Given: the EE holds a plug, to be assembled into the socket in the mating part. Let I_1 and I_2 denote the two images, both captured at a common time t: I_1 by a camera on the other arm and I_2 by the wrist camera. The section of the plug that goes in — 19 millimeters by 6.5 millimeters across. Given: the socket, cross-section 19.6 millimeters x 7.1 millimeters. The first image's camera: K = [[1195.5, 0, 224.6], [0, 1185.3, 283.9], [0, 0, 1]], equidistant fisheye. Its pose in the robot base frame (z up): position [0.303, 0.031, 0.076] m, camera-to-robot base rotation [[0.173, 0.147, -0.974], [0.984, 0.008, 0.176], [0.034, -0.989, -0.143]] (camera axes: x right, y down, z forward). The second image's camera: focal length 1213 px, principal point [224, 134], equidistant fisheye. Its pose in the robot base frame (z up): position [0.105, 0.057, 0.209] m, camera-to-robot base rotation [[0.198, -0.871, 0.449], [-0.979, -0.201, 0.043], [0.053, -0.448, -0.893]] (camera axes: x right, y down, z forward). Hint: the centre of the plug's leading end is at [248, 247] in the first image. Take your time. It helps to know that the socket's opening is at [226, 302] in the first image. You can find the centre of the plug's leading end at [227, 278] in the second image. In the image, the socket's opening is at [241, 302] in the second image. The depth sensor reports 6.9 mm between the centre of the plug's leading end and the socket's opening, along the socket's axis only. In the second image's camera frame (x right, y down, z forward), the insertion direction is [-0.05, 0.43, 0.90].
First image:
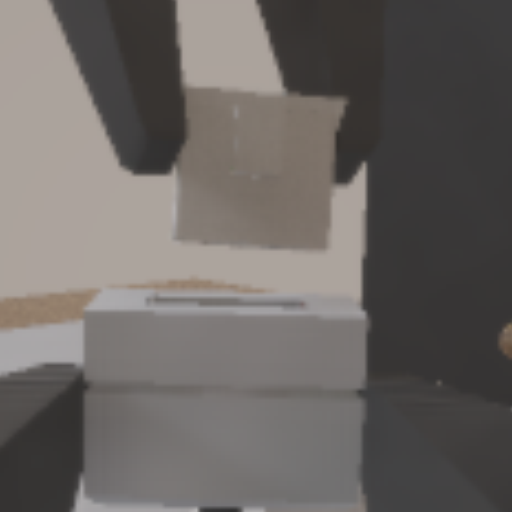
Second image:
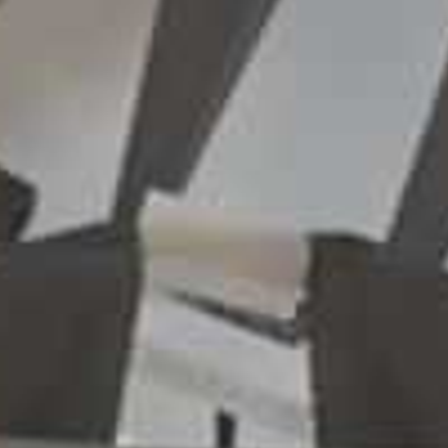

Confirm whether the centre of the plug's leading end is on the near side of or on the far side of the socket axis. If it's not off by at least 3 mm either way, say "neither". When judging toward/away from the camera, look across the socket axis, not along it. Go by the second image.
neither
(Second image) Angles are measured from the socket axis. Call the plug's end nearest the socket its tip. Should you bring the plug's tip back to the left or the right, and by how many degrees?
The left, 4°
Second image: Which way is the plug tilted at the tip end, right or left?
Right
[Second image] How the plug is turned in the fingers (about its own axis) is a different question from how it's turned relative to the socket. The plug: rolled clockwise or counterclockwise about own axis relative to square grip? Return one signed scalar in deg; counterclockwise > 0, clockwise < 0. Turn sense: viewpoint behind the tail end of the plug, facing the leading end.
-15
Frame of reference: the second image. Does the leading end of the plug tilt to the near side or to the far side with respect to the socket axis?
Far side
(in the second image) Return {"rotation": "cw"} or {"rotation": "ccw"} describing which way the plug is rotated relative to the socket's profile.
{"rotation": "ccw"}
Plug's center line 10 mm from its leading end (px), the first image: [254, 166]
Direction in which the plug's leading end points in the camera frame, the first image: [-0.07, 1.00, 0.01]
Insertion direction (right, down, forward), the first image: [-0.03, 0.99, 0.12]
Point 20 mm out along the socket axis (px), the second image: [251, 253]
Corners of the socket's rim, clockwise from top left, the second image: [184, 253], [317, 305], [298, 351], [165, 298]
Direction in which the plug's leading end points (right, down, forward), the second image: [0.03, 0.35, 0.94]
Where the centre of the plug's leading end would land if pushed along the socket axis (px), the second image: [224, 294]
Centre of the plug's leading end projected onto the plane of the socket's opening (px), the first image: [246, 302]
